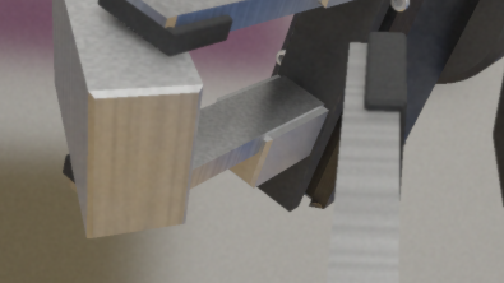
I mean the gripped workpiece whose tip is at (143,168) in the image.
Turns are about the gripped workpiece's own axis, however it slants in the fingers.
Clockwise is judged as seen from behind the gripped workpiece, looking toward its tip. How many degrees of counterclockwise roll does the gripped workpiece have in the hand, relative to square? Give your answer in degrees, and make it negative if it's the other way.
-8.9
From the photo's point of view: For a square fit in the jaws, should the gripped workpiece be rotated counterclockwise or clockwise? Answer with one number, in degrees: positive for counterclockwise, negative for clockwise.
-8.9
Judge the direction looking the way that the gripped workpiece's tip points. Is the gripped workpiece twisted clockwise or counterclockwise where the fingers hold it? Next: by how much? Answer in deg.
clockwise, 8.9°
